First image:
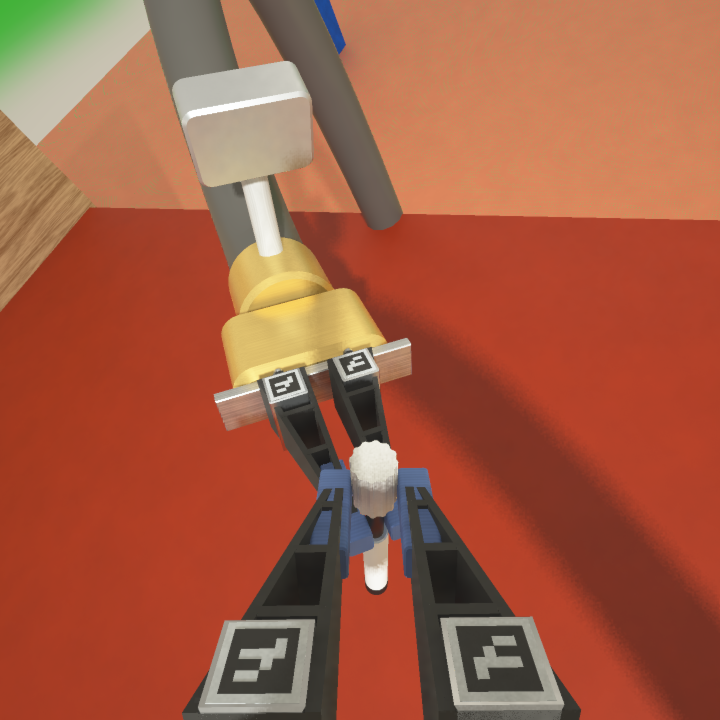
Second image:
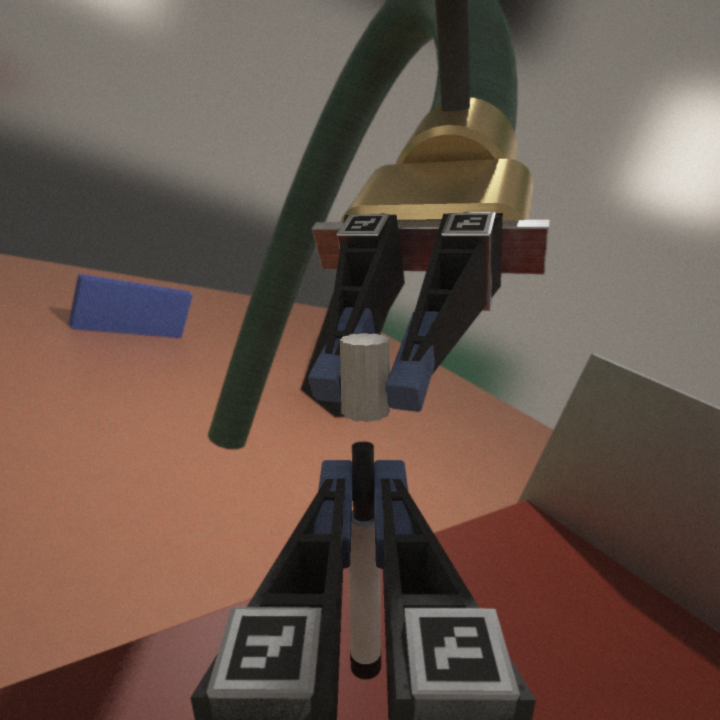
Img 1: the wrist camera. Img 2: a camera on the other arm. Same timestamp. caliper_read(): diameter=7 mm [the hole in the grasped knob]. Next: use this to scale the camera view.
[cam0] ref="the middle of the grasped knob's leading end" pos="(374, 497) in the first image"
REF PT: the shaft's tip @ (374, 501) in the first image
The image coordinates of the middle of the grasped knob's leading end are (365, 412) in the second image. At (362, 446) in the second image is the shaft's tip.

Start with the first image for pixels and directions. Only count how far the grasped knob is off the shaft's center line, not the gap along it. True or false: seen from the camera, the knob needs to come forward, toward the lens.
False
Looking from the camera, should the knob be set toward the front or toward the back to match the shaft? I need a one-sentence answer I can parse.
It should be set toward the back.
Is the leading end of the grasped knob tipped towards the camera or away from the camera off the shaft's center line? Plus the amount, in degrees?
0 degrees
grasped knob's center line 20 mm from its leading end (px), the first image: (373, 466)
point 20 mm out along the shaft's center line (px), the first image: (373, 471)
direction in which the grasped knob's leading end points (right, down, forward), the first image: [0.04, 0.67, 0.74]
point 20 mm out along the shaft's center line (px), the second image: (361, 382)
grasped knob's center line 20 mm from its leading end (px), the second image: (365, 348)
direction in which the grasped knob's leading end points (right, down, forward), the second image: [0.01, 0.96, 0.28]
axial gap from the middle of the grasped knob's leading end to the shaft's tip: 9.5 mm
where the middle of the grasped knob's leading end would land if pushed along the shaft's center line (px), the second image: (366, 441)
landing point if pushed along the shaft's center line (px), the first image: (374, 510)
